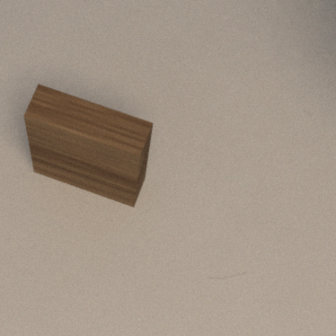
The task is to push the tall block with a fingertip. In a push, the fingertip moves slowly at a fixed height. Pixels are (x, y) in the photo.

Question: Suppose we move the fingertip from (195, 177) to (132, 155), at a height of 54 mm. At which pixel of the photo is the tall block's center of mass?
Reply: (88, 149)

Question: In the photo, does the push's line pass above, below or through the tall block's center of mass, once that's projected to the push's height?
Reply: Through it

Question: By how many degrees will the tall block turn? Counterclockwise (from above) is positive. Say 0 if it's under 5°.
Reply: 0
